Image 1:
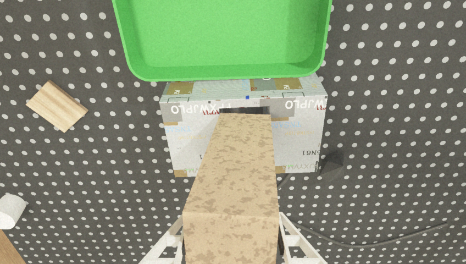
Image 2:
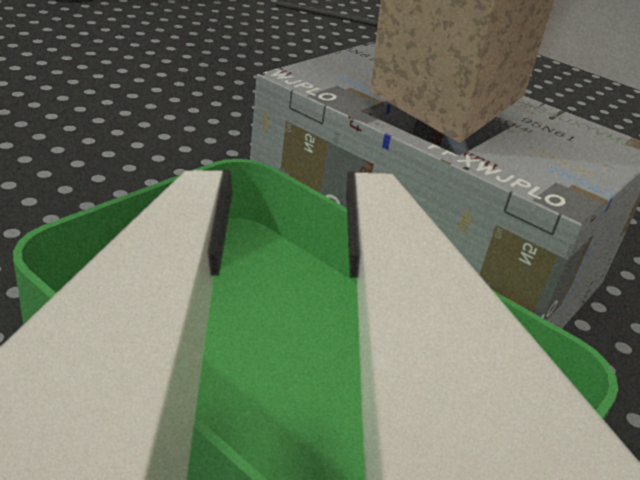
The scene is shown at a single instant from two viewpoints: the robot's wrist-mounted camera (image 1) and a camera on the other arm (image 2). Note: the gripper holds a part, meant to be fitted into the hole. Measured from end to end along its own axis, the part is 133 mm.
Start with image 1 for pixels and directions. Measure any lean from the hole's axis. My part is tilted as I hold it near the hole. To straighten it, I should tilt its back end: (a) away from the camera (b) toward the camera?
a
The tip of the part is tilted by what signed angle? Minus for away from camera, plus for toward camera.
-13°
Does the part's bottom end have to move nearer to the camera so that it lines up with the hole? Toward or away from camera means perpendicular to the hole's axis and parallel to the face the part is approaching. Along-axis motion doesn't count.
Yes
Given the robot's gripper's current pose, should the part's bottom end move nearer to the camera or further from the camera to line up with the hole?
Nearer
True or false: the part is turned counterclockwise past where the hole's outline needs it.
False
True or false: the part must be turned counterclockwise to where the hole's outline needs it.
True
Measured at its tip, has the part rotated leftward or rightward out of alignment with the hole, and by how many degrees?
Rightward, 4°
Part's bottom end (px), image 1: x=244, y=136
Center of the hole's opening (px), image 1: x=244, y=128
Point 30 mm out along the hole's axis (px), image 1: x=245, y=150
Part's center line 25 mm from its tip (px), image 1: x=243, y=149
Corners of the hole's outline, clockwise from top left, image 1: x=218, y=109, x=268, y=107, x=268, y=146, x=222, y=148
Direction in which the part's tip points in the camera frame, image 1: [0.09, -0.38, 0.92]
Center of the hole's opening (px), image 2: x=439, y=117
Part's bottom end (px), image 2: x=447, y=93
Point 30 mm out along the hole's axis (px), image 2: x=458, y=40
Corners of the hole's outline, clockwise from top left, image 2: x=363, y=111, x=423, y=87, x=512, y=124, x=458, y=154
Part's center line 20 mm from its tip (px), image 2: x=457, y=46
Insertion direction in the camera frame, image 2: [-0.13, 0.82, 0.56]
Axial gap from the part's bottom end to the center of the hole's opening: 9 mm
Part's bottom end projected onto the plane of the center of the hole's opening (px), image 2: x=441, y=116
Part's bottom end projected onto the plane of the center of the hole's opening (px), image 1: x=244, y=130
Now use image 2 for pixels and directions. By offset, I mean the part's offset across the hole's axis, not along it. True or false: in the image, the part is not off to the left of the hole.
True
